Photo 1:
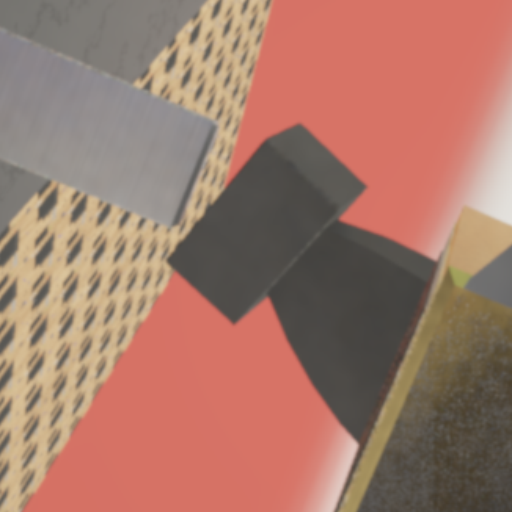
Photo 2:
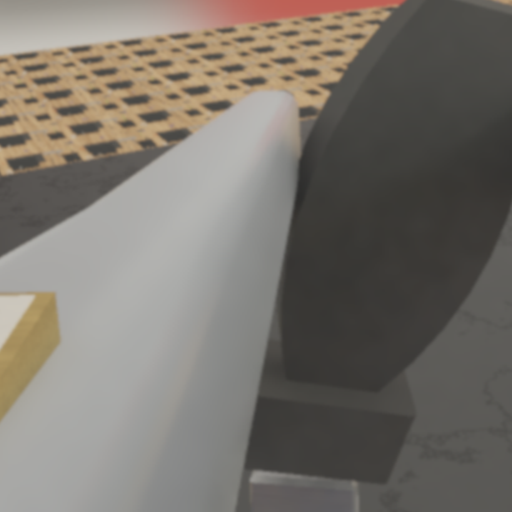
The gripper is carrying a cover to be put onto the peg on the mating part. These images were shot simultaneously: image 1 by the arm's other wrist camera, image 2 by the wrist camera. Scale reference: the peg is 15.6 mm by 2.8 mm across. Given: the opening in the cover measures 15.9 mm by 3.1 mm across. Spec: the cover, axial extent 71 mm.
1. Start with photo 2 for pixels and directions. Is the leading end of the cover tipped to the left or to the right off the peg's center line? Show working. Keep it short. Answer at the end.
Leading end at (303, 445)
50 mm back along its center line: (418, 147)
If it were straight, that would be at (293, 111)
The difference has a component of 120.6 px to the right
At about 7.46 px/mm, that's 120.6 / 7.46 = 16.2 mm
Its tail end leans asin(16.2 / 50) = 19° that way, so its leading end points to the left
So: left

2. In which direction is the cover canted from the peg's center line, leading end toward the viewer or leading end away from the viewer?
away

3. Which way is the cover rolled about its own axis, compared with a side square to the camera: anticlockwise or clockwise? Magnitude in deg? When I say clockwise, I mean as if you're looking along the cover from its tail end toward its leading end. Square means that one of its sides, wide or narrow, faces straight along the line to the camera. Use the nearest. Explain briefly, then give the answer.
Across its leading end, its midline runs from (221, 435) to (381, 454)
Square to the camera, that would run from (227, 411) to (380, 480)
So it's rolled about 23° anticlockwise
So: 23° anticlockwise

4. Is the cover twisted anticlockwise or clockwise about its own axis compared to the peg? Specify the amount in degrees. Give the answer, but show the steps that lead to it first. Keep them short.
Across its leading end, its midline runs from (221, 435) to (381, 454)
Matched to the peg, that would run from (226, 413) to (381, 477)
So it's rolled about 20° anticlockwise
So: 20° anticlockwise

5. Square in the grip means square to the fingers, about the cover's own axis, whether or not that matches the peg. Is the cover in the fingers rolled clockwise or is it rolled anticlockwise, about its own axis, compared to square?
anticlockwise

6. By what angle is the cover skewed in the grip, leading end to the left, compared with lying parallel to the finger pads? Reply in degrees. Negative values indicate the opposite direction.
21
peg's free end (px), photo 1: (198, 176)
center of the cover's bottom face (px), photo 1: (232, 191)
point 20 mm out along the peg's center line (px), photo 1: (339, 235)
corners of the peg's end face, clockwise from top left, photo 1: (218, 126), (220, 126), (180, 225), (177, 226)
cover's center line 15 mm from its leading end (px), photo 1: (314, 268)
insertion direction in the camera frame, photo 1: [-0.91, -0.39, -0.14]
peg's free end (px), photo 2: (303, 475)
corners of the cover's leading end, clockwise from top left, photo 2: (220, 405), (374, 424), (388, 486), (223, 469)
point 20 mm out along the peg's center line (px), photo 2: (299, 347)
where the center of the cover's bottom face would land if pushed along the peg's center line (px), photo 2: (304, 475)
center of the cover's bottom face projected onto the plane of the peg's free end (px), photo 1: (198, 177)

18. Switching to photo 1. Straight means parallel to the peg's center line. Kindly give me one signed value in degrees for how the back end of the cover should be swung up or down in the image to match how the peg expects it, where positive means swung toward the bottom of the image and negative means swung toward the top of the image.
-21°
